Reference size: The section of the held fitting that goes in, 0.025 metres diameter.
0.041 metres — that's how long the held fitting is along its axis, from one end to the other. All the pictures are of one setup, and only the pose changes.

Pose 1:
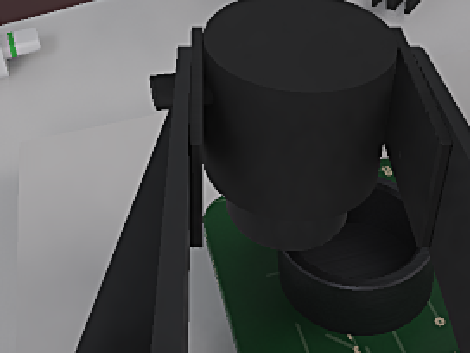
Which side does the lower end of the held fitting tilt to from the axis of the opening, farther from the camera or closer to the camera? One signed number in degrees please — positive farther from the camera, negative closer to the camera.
-1
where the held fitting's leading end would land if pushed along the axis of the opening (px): (287, 234)
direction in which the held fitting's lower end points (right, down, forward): [0.00, 0.86, 0.51]

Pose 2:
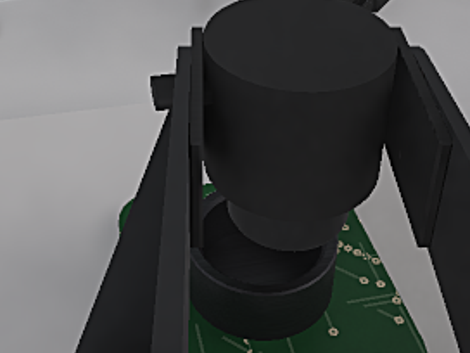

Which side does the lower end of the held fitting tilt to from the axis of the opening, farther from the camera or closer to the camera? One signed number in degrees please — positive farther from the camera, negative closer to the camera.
0
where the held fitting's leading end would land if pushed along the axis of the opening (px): (284, 245)
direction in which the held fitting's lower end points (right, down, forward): [0.00, 0.86, 0.51]

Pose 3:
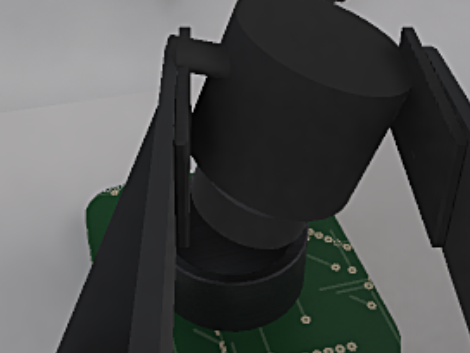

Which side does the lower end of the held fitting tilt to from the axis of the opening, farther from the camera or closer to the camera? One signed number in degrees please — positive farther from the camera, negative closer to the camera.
-3
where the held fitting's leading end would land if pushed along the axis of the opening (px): (244, 234)
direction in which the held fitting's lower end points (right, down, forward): [-0.32, 0.83, 0.45]

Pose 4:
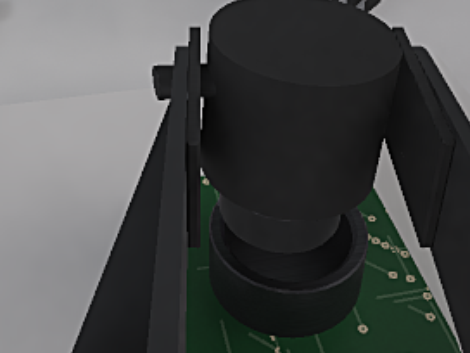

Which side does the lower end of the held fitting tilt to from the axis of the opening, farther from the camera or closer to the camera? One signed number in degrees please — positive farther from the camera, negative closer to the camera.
-5
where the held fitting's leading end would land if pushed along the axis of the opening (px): (276, 231)
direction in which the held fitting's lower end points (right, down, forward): [-0.07, 0.88, 0.47]

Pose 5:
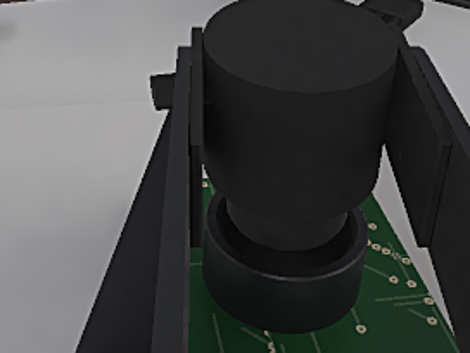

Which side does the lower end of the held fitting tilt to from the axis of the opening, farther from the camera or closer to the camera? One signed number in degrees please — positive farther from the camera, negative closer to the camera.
4
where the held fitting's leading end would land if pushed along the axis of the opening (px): (285, 211)
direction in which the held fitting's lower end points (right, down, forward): [0.00, 0.86, 0.51]

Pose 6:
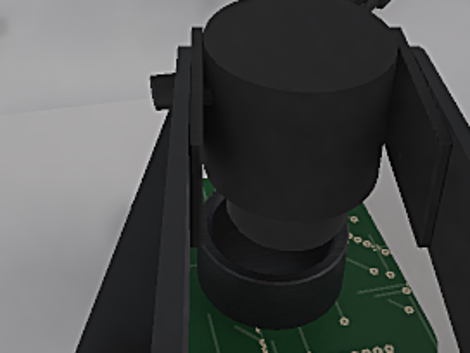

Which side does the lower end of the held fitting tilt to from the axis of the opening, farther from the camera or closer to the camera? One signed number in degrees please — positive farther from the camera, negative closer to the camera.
0
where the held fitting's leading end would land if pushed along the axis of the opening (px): (283, 243)
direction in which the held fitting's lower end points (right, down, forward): [0.00, 0.86, 0.51]

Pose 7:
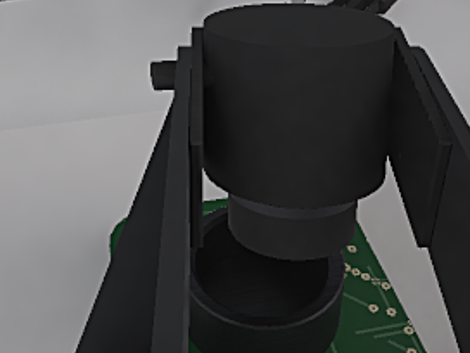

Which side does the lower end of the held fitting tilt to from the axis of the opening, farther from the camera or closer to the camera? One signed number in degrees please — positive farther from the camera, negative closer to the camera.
-16
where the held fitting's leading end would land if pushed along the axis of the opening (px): (288, 258)
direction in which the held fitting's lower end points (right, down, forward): [0.00, 0.97, 0.24]

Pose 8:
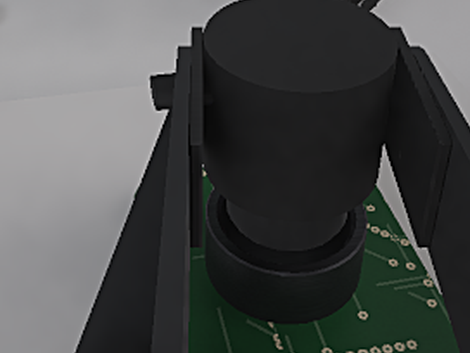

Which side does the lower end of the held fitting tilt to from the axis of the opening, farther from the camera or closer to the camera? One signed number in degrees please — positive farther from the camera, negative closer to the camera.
0
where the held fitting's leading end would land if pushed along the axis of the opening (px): (285, 211)
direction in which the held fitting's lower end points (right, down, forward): [0.00, 0.86, 0.51]
